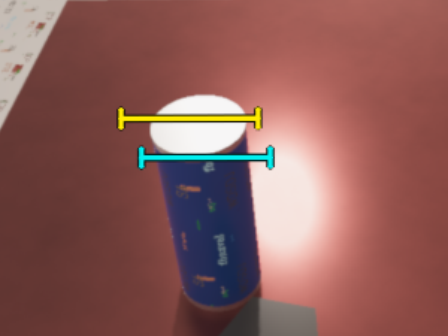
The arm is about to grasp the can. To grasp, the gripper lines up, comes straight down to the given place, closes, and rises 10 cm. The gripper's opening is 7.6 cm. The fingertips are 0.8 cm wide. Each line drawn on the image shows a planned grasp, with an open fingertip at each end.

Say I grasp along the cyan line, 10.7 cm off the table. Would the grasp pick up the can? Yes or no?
Yes
